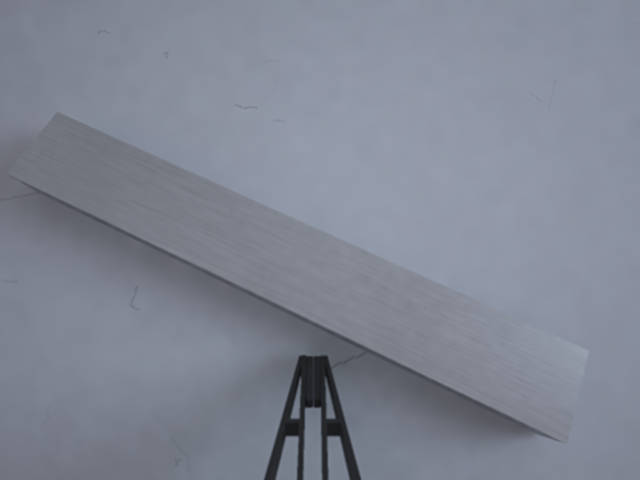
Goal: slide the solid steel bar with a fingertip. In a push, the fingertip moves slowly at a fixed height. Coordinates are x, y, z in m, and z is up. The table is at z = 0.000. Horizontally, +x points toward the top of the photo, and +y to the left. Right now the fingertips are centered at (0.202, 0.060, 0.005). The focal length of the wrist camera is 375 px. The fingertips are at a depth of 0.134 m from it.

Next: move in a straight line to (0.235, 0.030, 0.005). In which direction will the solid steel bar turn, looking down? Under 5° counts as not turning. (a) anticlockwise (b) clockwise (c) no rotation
a

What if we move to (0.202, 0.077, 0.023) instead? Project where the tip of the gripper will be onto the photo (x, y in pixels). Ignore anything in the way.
(259, 359)
